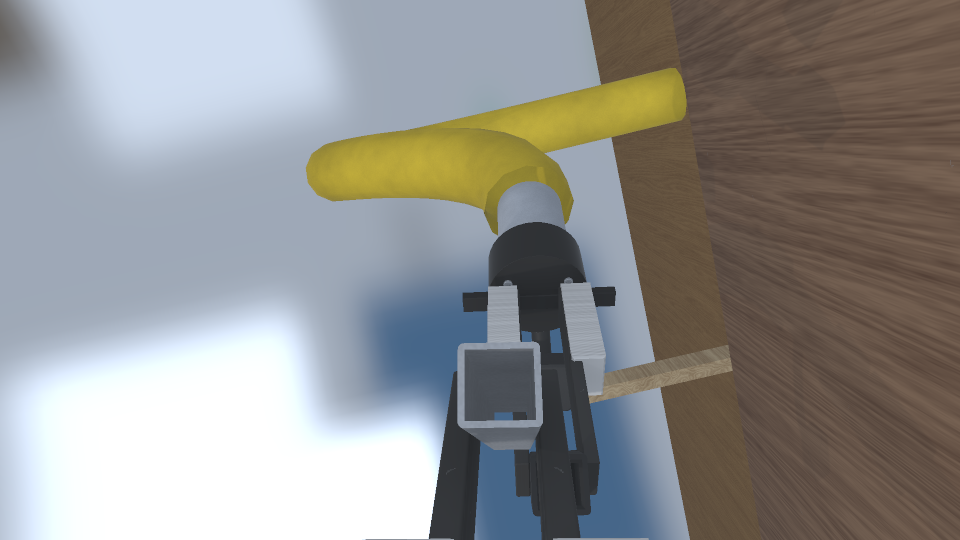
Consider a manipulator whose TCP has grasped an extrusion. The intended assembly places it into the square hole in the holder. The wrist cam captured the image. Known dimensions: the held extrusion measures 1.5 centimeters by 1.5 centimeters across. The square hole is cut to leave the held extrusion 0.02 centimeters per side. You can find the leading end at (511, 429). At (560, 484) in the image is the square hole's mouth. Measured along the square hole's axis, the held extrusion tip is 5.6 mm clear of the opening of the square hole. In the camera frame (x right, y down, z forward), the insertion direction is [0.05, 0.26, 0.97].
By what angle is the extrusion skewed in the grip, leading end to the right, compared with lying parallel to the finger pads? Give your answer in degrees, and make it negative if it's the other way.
0
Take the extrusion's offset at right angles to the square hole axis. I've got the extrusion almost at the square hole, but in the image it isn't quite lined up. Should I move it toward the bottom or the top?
bottom
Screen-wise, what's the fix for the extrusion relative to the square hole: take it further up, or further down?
Take it further down on the screen.
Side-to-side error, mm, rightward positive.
-18.5 mm
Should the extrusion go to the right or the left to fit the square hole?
It should go to the right.
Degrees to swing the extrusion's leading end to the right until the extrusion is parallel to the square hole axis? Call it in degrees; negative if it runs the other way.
0
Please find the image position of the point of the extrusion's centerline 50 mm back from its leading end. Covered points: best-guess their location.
(508, 418)
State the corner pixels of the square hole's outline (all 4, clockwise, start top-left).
(538, 464), (578, 463), (581, 505), (541, 506)
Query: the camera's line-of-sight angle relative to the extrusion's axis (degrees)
4°
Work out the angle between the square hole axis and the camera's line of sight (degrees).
7°
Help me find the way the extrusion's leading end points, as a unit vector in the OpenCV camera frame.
[0.06, 0.33, 0.94]
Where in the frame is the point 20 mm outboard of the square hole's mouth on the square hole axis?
(564, 491)
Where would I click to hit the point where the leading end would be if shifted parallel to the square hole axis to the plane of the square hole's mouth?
(511, 428)
